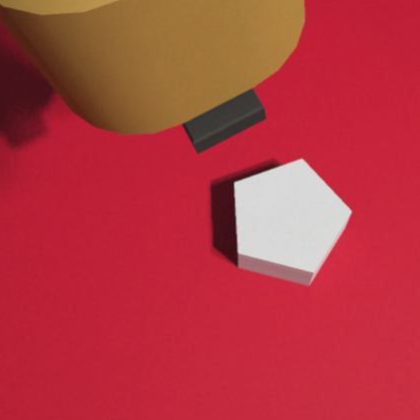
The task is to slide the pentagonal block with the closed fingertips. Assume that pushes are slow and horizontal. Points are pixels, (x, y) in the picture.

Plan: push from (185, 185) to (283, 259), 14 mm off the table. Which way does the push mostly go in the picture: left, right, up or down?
right

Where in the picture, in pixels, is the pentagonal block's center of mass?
(286, 223)

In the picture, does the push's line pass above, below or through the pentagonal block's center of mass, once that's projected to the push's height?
Below it

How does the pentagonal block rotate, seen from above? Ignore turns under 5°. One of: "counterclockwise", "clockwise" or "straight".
counterclockwise
